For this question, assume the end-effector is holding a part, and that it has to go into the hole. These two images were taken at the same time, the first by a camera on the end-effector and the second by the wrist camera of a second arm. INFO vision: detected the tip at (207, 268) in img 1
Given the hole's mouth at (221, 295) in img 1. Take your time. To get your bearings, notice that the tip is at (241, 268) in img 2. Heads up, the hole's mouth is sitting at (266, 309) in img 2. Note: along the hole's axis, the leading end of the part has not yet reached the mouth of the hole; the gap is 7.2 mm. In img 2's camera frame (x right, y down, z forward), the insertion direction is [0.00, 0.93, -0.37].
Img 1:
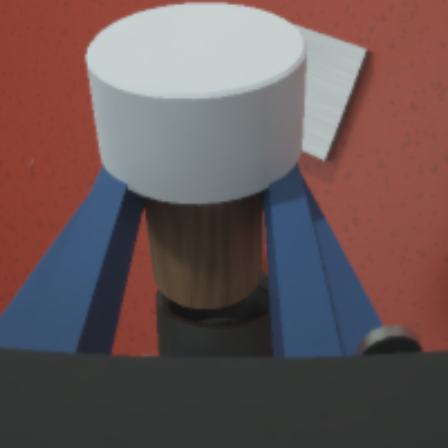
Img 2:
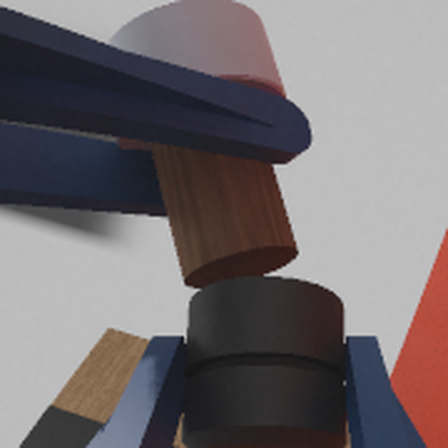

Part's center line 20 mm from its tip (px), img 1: (202, 179)
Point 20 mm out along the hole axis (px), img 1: (220, 194)
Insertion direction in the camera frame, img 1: [0.01, 0.97, 0.22]
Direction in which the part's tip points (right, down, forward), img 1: [0.02, 0.84, 0.54]
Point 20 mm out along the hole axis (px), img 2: (268, 202)
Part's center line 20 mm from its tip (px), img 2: (212, 160)
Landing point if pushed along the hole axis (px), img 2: (240, 308)
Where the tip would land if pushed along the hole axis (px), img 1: (208, 303)
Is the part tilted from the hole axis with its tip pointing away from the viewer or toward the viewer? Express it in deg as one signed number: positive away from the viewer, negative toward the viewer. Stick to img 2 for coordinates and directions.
+11
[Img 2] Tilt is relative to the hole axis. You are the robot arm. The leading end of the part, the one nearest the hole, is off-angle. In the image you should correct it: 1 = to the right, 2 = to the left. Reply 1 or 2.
2
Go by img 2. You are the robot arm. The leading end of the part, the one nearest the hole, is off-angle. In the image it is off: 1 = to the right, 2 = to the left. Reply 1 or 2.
1
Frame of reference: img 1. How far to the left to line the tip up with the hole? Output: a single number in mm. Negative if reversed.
-2.5
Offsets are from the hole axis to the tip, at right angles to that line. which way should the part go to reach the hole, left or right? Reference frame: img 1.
right
